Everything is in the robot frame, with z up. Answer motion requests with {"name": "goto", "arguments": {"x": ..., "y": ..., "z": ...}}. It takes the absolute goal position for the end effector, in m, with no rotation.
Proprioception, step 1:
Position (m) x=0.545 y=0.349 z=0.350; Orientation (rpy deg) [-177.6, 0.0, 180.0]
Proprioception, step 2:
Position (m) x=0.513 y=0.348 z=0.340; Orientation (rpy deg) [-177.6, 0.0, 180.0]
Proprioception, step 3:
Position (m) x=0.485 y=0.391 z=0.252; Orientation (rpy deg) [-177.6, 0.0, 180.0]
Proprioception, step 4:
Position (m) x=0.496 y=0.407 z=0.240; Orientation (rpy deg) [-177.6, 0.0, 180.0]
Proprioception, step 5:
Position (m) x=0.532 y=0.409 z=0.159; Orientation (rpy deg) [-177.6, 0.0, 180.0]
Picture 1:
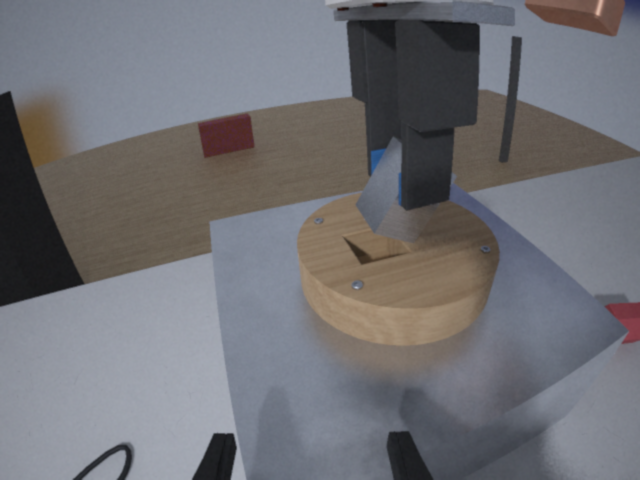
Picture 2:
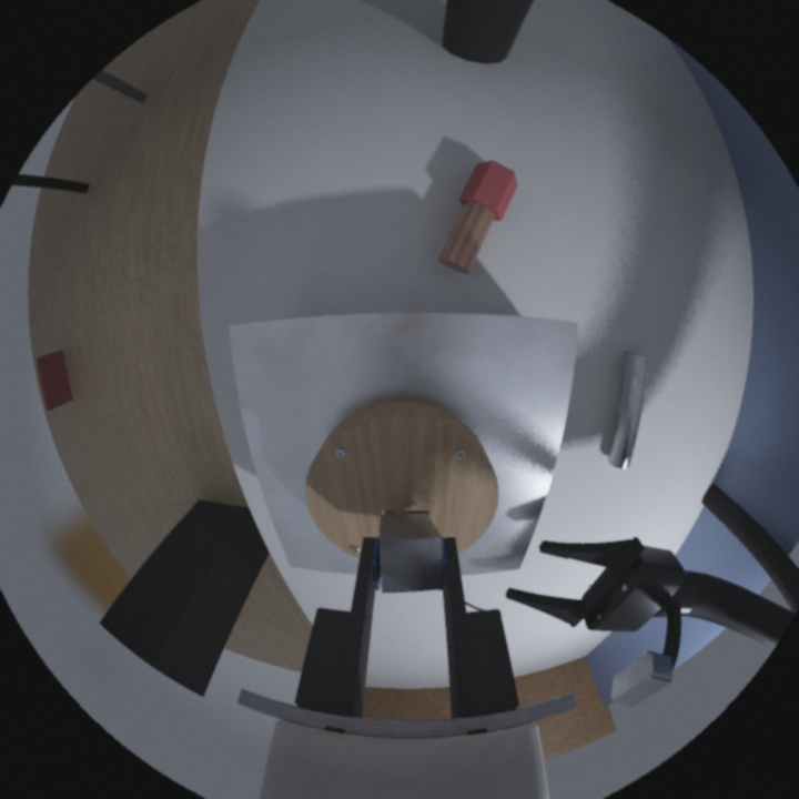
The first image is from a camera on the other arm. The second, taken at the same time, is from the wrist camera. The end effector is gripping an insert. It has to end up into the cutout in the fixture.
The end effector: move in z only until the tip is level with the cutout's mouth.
{"name": "goto", "arguments": {"x": 0.532, "y": 0.409, "z": 0.149}}
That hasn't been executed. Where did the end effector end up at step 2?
x=0.513 y=0.348 z=0.340
